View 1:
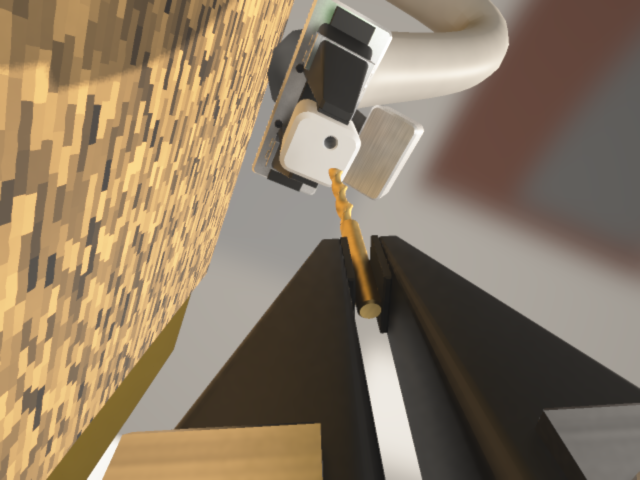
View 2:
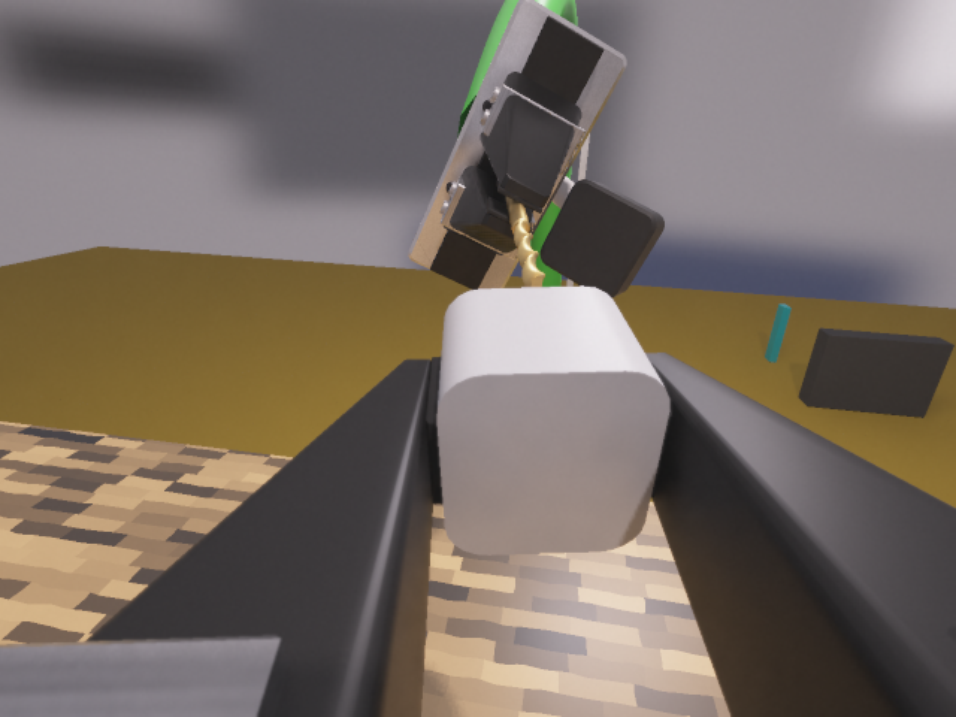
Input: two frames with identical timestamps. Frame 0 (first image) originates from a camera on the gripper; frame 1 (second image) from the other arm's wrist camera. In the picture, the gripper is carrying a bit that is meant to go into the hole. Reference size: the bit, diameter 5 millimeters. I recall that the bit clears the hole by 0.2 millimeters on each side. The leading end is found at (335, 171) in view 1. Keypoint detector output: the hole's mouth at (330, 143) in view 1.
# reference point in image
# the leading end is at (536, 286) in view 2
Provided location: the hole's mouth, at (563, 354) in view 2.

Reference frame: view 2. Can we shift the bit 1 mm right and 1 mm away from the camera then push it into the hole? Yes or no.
Yes. It's already straight, so go ahead.
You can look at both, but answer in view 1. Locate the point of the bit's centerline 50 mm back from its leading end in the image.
(356, 254)
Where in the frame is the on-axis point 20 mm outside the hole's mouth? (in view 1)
(333, 160)
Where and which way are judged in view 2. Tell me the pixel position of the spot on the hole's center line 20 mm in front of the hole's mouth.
(546, 302)
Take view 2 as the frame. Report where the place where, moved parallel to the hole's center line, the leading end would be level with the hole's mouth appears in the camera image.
(555, 350)
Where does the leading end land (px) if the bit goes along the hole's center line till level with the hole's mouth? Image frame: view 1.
(330, 146)
